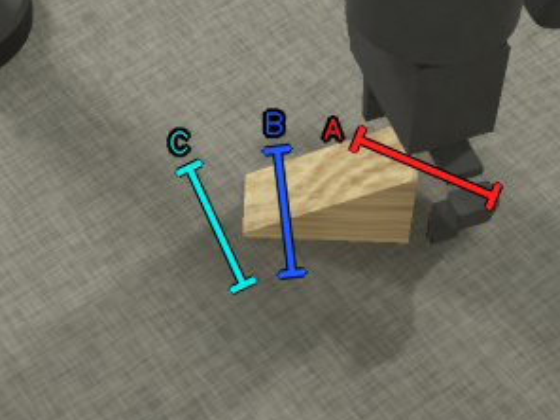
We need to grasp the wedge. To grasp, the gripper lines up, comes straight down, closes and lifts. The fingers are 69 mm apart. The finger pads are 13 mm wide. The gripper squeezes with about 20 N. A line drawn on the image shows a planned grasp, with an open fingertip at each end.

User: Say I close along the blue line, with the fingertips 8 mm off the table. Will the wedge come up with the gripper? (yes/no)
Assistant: yes
